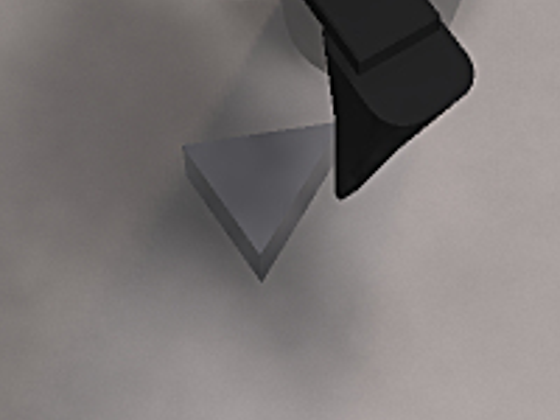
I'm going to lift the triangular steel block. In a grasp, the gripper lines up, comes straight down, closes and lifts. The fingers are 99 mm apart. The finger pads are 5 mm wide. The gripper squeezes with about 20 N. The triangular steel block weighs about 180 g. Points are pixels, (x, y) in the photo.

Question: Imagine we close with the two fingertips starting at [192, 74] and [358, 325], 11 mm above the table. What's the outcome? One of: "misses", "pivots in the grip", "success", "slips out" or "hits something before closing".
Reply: success
